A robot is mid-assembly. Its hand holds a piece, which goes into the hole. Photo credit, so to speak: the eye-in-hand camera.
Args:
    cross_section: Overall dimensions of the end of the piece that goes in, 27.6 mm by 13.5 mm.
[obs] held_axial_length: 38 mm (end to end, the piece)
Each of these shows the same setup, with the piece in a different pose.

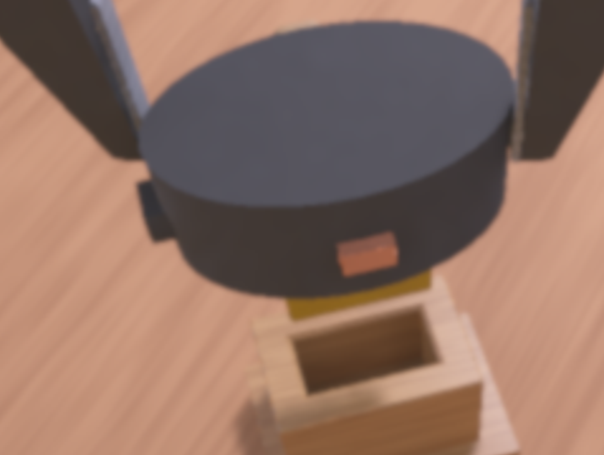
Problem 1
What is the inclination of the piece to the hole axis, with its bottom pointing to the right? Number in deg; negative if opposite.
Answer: 0.0
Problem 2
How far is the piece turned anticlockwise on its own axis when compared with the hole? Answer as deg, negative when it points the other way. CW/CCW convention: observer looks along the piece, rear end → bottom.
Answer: 0.0
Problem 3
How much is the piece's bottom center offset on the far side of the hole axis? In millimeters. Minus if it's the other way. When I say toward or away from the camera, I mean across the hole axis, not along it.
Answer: +0.2
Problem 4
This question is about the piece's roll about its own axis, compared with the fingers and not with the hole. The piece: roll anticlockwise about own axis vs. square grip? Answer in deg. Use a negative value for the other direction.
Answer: +16.7

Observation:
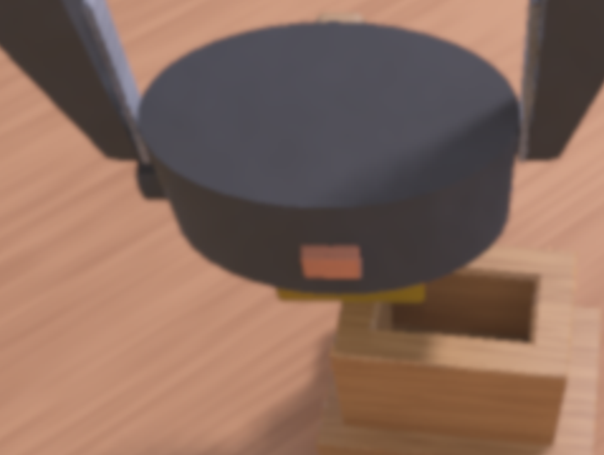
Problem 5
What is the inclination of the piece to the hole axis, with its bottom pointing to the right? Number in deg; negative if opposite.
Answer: -0.2
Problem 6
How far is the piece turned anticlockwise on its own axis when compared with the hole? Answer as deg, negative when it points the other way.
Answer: +6.6
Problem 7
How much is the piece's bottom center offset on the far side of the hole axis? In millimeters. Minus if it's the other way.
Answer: +7.4
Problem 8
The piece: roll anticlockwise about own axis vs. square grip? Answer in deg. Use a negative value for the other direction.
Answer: 0.0

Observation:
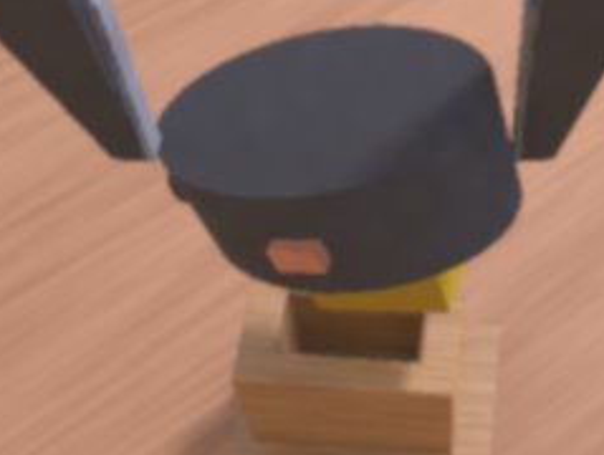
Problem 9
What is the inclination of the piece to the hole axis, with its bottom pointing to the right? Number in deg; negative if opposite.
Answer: +14.9
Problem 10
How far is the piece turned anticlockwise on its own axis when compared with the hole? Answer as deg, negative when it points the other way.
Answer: -10.6
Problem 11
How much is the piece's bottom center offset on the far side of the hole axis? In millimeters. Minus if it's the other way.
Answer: -2.0
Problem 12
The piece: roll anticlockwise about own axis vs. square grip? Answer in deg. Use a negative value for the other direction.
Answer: -16.3

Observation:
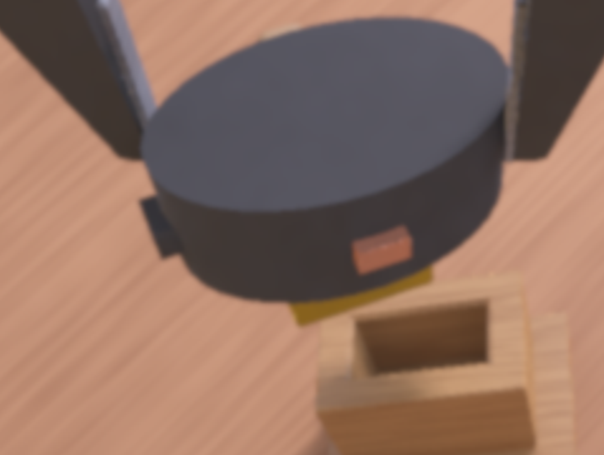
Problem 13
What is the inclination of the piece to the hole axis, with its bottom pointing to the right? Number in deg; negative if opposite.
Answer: -10.5
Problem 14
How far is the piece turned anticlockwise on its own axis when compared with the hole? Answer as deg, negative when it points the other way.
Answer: +23.4
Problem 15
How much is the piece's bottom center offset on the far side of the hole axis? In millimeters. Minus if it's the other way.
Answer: +3.0
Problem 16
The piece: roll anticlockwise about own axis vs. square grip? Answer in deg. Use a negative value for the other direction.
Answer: +23.4
